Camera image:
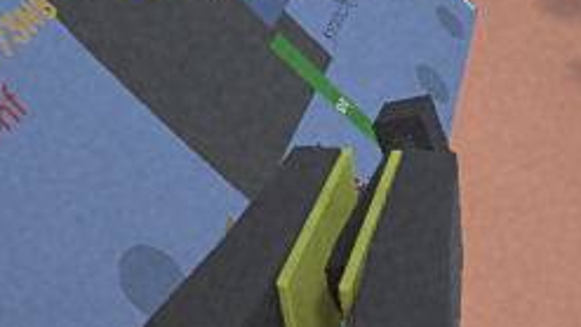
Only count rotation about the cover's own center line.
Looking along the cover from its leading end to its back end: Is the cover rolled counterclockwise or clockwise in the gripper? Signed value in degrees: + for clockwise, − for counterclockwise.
+15
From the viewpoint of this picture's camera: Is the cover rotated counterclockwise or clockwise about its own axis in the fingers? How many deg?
Counterclockwise, 15°
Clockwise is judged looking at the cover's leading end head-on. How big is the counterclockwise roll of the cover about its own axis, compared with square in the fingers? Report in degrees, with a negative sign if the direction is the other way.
-15
